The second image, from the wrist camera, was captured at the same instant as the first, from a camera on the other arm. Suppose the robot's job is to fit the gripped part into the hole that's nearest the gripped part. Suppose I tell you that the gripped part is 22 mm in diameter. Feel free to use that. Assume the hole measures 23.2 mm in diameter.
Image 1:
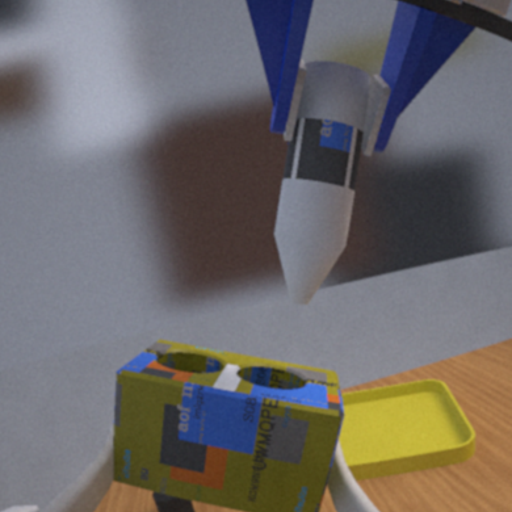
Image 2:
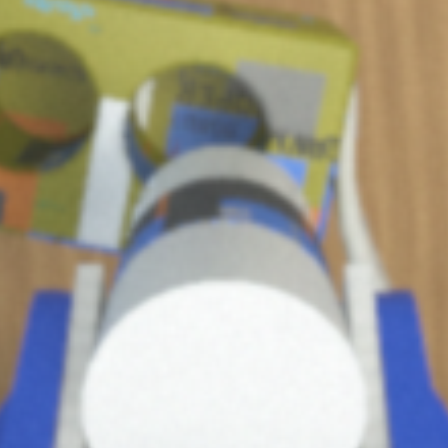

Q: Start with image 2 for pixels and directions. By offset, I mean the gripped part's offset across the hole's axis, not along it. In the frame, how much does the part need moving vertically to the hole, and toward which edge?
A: 3 mm, toward the top edge
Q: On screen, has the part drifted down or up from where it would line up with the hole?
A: Down
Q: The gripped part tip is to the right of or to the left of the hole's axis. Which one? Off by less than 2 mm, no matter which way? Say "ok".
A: right
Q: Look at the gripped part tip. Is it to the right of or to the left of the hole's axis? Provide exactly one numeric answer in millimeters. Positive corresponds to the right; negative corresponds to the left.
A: 4
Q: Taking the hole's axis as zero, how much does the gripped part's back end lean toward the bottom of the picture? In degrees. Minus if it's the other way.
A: 0
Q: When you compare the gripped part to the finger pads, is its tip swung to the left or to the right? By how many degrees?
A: left, 1°
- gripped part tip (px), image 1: x=299, y=302
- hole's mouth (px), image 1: x=271, y=375
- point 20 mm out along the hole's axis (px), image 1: x=281, y=316
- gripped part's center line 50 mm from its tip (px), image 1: x=325, y=143
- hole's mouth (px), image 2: x=195, y=137
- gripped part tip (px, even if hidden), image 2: x=222, y=195
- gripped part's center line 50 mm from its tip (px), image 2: x=223, y=315
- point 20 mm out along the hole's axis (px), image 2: x=192, y=163
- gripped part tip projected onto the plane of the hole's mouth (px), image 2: x=221, y=157
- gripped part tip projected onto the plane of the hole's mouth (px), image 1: x=285, y=380
